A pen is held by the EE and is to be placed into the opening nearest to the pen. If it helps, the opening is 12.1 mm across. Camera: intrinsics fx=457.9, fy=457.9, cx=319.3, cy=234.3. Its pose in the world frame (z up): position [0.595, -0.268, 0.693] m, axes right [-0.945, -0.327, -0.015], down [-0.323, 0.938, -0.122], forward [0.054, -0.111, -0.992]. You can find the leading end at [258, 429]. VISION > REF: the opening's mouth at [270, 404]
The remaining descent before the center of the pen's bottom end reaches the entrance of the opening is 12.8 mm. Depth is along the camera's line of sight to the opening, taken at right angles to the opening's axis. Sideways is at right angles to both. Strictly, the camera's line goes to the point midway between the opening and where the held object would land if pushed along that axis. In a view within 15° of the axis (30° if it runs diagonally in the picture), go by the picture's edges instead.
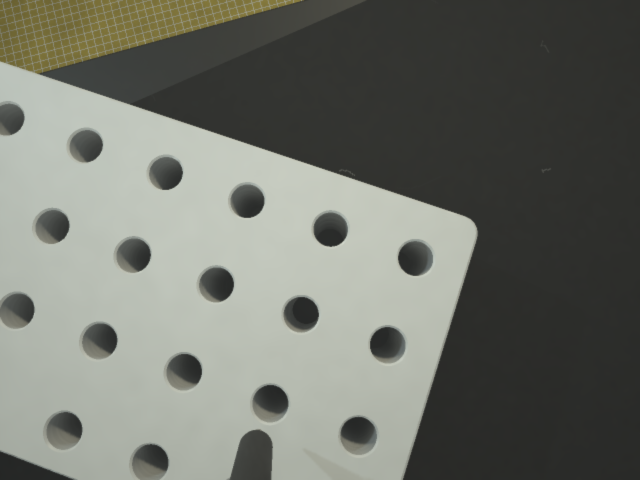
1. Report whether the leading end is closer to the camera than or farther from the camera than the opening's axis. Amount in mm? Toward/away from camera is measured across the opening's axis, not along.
5 mm farther

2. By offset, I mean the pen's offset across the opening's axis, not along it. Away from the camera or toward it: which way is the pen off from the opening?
away
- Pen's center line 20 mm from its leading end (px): [254, 452]

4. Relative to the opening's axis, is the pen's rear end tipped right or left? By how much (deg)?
5 degrees right

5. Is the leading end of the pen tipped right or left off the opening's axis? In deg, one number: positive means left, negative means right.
5

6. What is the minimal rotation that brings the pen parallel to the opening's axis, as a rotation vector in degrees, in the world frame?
[-2, 5, 0]

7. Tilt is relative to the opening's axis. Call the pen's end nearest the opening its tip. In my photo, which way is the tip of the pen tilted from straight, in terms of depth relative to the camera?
Away from the camera

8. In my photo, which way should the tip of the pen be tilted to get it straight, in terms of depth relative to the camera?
Toward the camera

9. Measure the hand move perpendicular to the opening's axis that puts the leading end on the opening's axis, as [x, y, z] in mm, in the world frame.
[-0.4, -4.8, 0.0]

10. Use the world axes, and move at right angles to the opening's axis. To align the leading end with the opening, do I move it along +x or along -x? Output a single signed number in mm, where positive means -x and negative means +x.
0
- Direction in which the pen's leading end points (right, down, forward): [-0.09, 0.12, 0.99]

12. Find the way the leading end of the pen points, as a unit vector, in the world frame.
[0.10, 0.03, -0.99]
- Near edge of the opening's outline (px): [278, 387]
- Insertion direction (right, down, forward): [0.01, 0.12, 0.99]
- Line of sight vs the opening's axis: 15 degrees
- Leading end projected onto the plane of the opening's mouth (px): [264, 417]

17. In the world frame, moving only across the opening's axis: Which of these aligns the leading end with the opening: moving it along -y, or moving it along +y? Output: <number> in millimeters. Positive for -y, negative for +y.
5
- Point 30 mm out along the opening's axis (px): [256, 431]
